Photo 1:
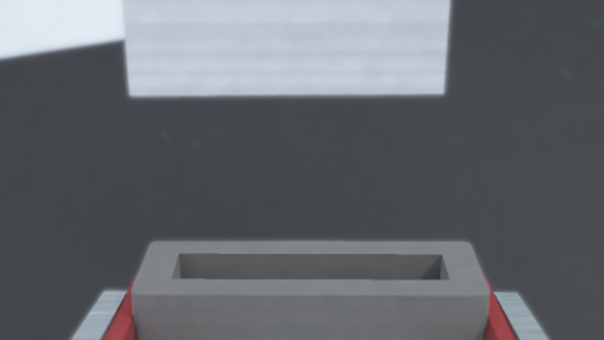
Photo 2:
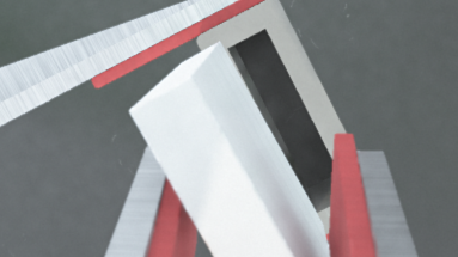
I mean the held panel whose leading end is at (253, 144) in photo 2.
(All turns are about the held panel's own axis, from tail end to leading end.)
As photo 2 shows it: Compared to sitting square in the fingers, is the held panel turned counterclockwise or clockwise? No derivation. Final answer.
Counterclockwise

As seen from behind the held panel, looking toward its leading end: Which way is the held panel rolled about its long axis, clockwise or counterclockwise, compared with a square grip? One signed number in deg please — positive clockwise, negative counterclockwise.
-31
